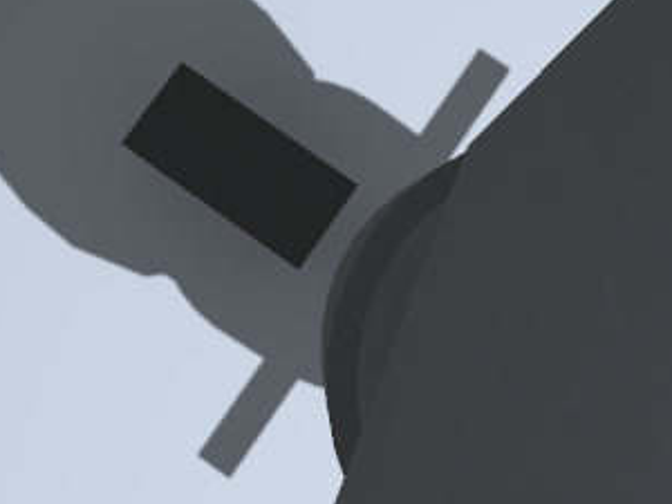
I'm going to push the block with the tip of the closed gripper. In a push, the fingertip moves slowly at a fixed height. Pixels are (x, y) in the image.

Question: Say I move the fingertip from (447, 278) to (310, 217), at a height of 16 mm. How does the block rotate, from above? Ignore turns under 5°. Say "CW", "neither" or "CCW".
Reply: neither
